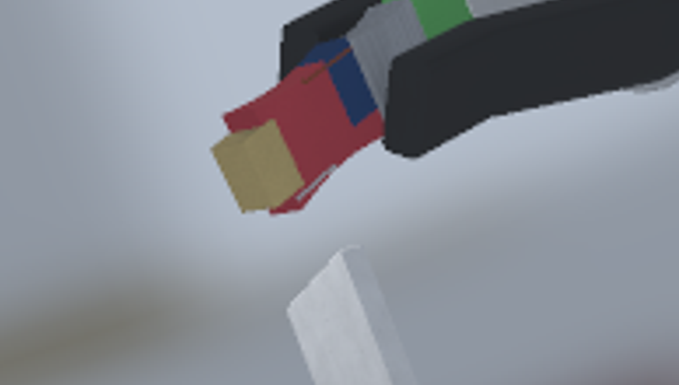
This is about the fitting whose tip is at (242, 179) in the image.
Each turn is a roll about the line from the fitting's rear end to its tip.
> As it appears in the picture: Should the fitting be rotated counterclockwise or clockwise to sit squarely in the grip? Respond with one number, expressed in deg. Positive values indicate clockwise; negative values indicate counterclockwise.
28
